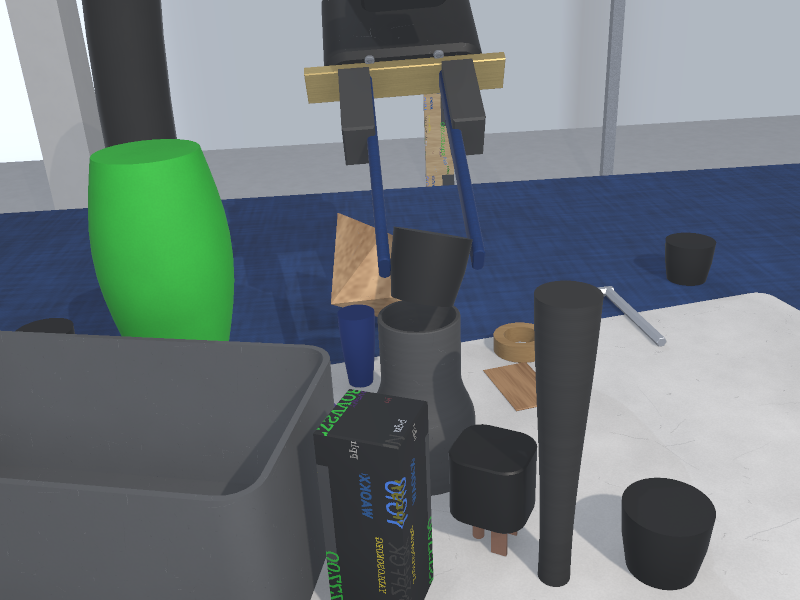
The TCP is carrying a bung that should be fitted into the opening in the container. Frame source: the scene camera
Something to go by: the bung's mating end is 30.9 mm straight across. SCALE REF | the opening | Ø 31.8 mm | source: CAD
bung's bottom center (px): [422, 300]
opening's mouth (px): [418, 314]
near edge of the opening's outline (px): [419, 331]
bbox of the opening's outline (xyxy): [381, 299, 456, 331]
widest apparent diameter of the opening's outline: 75 px
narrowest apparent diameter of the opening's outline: 32 px
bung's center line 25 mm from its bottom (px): [431, 240]
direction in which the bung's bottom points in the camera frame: [-0.16, 0.98, 0.12]
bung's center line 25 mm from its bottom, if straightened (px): [420, 243]
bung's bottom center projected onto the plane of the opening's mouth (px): [422, 320]
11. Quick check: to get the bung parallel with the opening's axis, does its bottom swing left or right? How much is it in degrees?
right, 11°
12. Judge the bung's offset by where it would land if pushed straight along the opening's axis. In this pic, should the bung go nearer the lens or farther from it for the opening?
Farther
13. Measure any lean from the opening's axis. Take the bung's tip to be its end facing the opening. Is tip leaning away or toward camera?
toward
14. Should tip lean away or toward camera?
away
